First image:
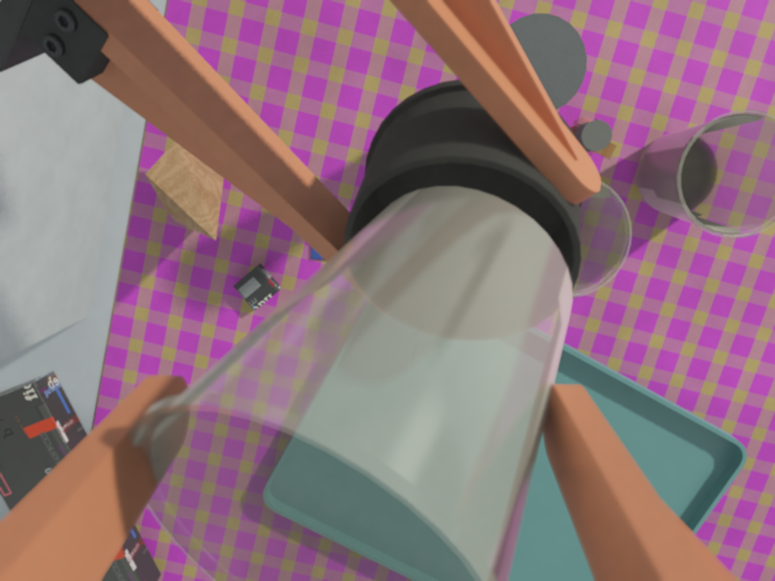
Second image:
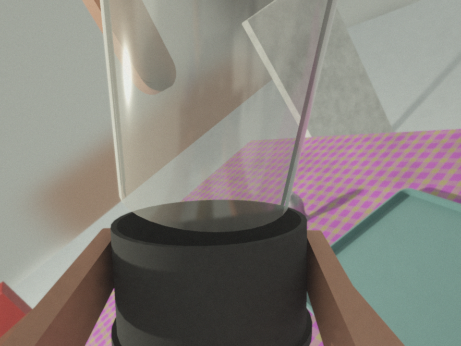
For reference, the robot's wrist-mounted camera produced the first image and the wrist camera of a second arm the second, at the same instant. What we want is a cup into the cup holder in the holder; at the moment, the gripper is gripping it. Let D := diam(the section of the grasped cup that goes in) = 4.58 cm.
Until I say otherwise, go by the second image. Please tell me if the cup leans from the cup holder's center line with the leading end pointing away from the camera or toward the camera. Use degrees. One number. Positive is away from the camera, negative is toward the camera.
13

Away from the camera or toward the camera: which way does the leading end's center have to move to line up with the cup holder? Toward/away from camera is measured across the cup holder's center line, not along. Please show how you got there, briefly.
The second image: leading end at (205, 191), cup holder at (209, 218)
The first image: leading end at (463, 282), cup holder at (458, 259)
Let g be the gap along the axis, d the offset away from the second image's camera, and s the offset to the right in the second image
s ≈ -1.0 mm
In the second image it looks 7.3 mm out along the axis: 0.97 g + 0.24 d = 7.3
In the first image it looks 2.0 mm across the axis (right is positive): 0.82 d - 0.57 s = 2.0
Solving: g = 7.1 mm, d = 1.7 mm
Final answer: Toward

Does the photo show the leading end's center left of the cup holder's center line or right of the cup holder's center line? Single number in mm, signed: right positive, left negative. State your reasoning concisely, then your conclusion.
Leading end at (205, 191), cup holder at (209, 218)
Gap along the axis ≈ 7.1 mm
Pushed straight in, it lands at (206, 216)
Its miss has a component of 3.5 px left
Scale that way ≈ 3.64 px/mm
Offset = 3.5 / 3.64 = 1.0 mm
Final answer: -1.0

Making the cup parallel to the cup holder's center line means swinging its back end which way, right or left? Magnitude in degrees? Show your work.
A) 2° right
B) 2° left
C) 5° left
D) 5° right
Leading end at (205, 191)
30 mm back along its center line: (213, 80)
If it were straight, that would be at (202, 79)
The difference has a component of 11.1 px right
At about 3.9 px/mm, that's 11.1 / 3.9 = 2.8 mm
Its back end leans asin(2.8 / 30) = 5° that way, so its leading end points left
Final answer: C
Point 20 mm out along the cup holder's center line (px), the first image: (446, 323)
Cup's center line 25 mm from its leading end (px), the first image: (418, 358)
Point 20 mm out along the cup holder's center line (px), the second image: (207, 144)
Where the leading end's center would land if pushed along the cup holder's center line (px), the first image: (467, 261)
